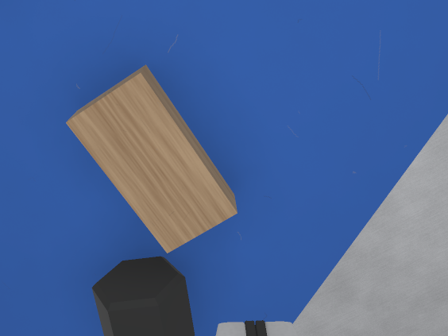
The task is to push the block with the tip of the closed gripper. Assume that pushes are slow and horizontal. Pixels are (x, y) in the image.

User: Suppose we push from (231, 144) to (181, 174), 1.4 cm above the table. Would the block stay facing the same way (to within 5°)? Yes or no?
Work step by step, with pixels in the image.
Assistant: In the image, it goes mostly left.
The center of mass is at (156, 161).
The push's line passes below the center of mass.
Pushing left, below the center of mass, turns it clockwise.
Answer: No
